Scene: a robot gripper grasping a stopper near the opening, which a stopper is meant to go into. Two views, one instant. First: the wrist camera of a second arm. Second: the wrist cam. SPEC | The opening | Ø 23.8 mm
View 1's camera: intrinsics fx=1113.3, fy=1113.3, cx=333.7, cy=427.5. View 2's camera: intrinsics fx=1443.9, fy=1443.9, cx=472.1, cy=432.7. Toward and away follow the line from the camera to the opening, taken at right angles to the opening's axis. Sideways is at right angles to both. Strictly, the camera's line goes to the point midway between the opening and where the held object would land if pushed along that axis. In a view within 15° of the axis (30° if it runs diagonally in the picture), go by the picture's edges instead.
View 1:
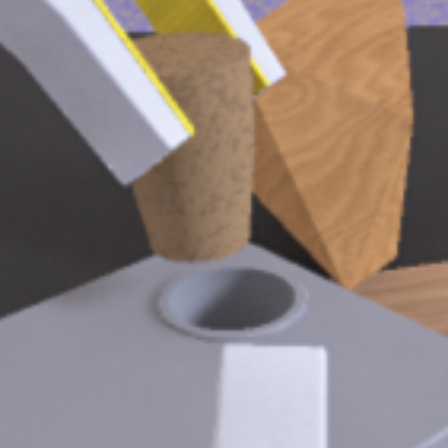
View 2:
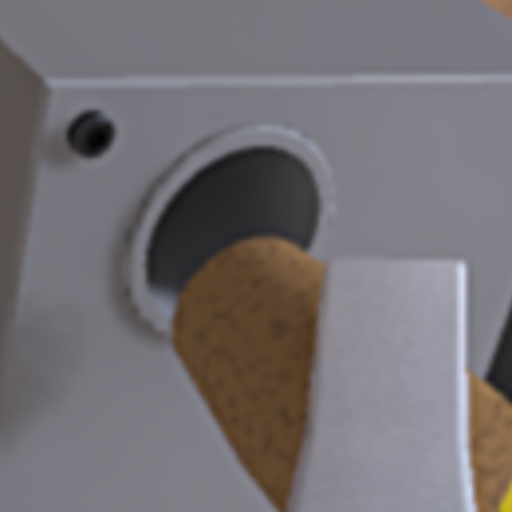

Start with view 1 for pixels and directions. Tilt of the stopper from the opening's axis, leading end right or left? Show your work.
Leading end at [200, 241]
30 mm back along its center line: [180, 76]
If it were straight, that would be at [186, 77]
The difference has a component of 5.8 px left
At about 6.02 px/mm, that's 5.8 / 6.02 = 1.0 mm
Its rear end leans asin(1.0 / 30) = 2° that way, so its leading end points right
So: right

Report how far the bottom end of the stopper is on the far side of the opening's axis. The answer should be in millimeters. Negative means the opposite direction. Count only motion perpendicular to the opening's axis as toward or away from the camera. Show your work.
View 1: leading end at [200, 241], opening at [232, 297]
View 2: leading end at [242, 307], opening at [235, 239]
Let g be the gap along the axis, d the offset away from view 1's camera, and s the offset to the right in view 1
s ≈ -5.1 mm
In view 1 it looks 10.7 mm out along the axis: 0.87 g + 0.49 d + 0.01 s = 10.7
In view 2 it looks 5.5 mm out along the axis: 0.73 g - 0.68 d = 5.5
Solving: g = 10.5 mm, d = 3.2 mm
So: 3.2

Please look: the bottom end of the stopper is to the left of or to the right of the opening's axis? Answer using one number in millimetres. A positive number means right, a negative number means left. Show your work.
Leading end at [200, 241], opening at [232, 297]
Gap along the axis ≈ 10.5 mm
Pushed straight in, it lands at [204, 291]
Its miss has a component of 27.2 px left
Scale that way ≈ 5.36 px/mm
Offset = 27.2 / 5.36 = 5.1 mm
So: -5.1
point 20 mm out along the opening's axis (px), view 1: [225, 198]
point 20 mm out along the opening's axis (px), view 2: [339, 332]
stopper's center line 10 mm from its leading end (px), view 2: [292, 359]
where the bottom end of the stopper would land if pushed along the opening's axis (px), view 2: [191, 259]
